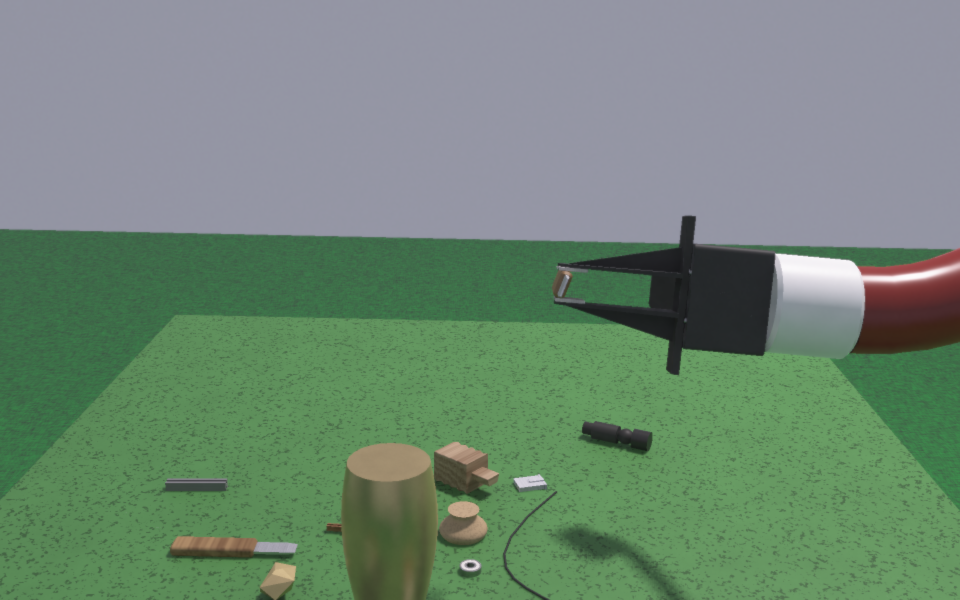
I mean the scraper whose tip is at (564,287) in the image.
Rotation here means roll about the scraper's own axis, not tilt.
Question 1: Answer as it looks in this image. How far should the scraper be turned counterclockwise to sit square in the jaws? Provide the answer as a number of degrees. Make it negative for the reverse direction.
16
